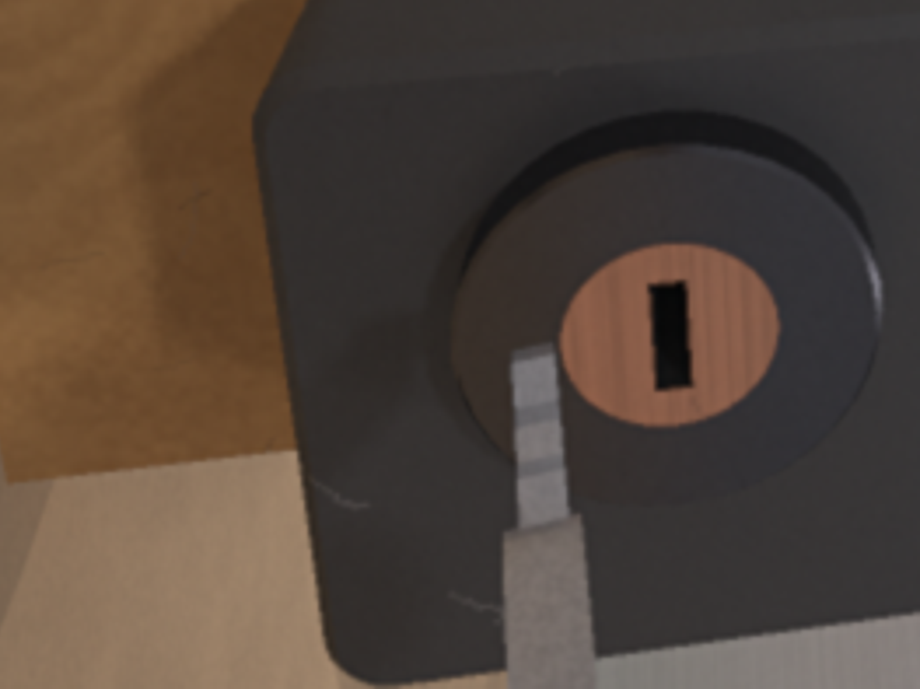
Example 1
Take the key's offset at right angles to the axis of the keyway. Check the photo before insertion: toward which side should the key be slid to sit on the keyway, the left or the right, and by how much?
The right, 8 mm
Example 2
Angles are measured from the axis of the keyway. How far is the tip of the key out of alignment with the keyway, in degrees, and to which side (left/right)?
7.9 degrees, left
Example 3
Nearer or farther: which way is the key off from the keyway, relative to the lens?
Nearer
